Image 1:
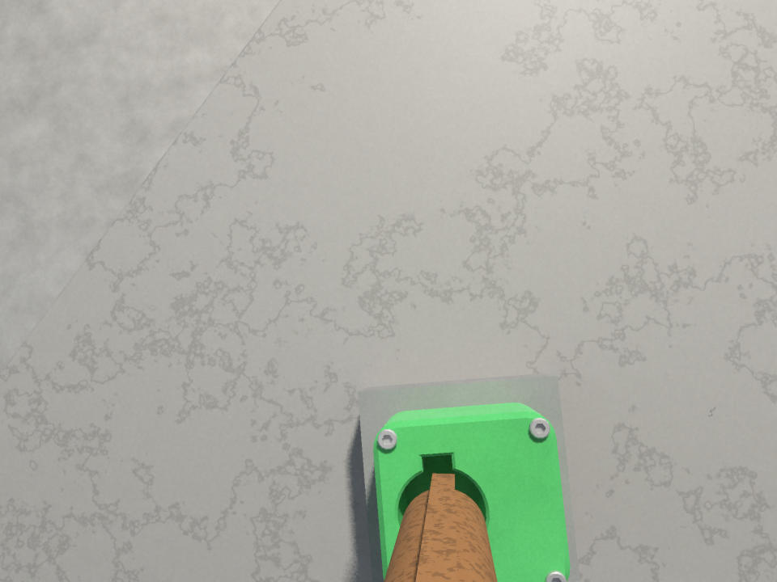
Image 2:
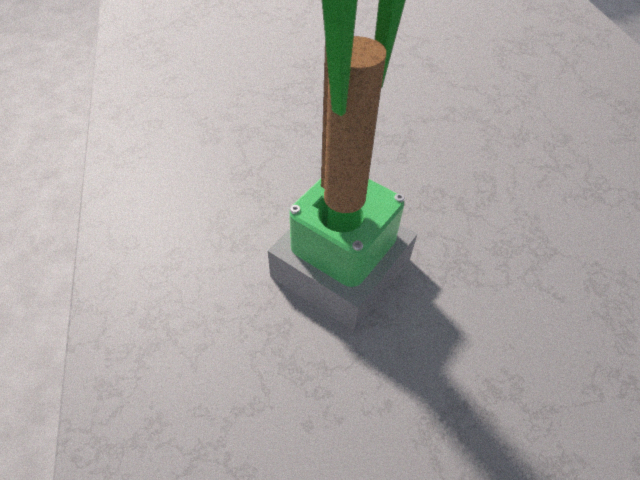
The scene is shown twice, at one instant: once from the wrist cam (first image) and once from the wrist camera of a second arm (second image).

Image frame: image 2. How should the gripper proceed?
Roll the held keyed piece 5 deg counterclockwise, as seen from its rear end. Shift the held keyed piece 0.13 cm left. Then push it straight in.
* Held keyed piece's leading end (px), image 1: (443, 531)
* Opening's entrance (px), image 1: (441, 514)
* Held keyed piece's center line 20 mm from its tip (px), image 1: (442, 551)
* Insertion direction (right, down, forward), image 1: [0.09, 0.09, 0.99]
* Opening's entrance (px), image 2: (341, 214)
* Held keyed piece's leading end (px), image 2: (345, 197)
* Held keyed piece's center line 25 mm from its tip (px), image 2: (347, 168)
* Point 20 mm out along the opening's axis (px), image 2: (343, 192)
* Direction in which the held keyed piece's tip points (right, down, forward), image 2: [-0.02, 0.60, 0.80]
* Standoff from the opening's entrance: 1.62 cm
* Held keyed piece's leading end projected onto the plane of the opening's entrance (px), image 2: (343, 214)
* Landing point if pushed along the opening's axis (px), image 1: (443, 517)

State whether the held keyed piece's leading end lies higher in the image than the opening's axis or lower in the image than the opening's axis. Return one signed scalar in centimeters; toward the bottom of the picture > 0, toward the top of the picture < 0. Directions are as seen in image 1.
+0.11

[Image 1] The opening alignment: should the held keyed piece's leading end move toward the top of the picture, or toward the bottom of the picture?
Up

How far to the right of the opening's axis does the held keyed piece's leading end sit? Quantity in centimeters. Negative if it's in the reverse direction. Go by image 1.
+0.06

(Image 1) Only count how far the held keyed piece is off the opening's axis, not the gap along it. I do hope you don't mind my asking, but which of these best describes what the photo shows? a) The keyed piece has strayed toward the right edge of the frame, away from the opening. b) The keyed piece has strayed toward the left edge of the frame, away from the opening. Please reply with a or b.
a
